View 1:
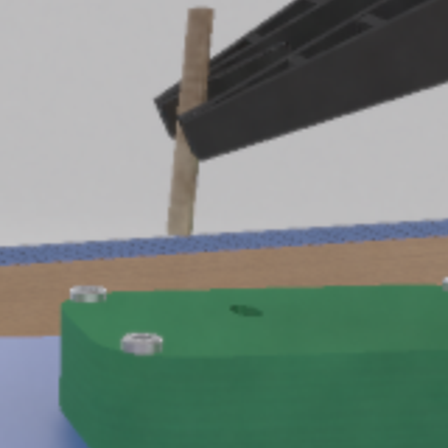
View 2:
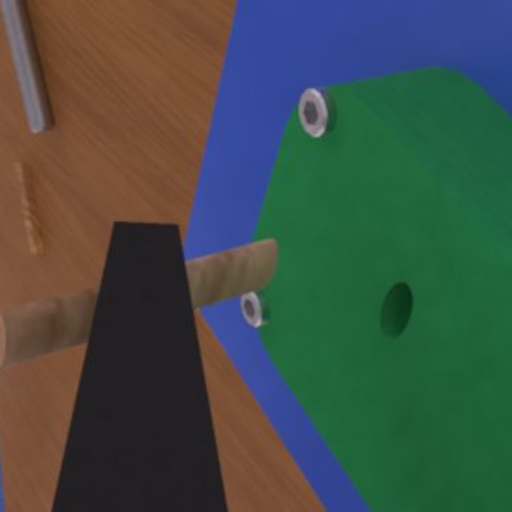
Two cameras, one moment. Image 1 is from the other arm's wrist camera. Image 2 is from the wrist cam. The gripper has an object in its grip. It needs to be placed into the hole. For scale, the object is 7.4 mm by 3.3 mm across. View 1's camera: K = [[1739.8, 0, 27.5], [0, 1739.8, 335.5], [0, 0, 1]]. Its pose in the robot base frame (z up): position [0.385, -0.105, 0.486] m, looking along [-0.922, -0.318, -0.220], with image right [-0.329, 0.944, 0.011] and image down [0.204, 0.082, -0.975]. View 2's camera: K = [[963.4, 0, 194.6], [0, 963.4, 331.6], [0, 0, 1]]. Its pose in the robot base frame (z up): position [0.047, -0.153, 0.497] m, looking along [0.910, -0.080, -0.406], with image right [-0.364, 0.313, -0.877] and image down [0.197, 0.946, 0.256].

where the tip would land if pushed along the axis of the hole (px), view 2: [348, 242]
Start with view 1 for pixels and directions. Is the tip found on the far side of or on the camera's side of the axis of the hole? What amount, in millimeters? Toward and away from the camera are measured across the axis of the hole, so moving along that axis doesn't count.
2.2 mm to the camera's side
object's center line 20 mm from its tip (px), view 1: [192, 97]
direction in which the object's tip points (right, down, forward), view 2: [0.81, -0.26, 0.53]
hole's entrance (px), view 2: [395, 311]
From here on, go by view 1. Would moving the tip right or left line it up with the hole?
right
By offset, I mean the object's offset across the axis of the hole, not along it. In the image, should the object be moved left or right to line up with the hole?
Right
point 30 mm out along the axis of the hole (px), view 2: [155, 386]
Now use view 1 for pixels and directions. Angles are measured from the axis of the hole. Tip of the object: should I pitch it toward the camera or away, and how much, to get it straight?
Away, 7°
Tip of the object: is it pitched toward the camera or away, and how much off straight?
Toward, 7°
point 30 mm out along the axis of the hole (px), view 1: [254, 107]
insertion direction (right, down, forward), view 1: [-0.01, 0.98, 0.22]
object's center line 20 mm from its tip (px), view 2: [112, 308]
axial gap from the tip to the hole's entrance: 11.4 mm
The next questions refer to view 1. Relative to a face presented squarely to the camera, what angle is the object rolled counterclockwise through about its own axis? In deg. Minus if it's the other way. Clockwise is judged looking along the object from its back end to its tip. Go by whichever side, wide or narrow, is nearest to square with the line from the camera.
16
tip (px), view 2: [265, 264]
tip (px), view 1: [178, 235]
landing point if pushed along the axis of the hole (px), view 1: [176, 311]
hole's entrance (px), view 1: [246, 310]
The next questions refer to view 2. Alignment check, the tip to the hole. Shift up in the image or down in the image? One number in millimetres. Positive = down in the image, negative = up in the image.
9.0
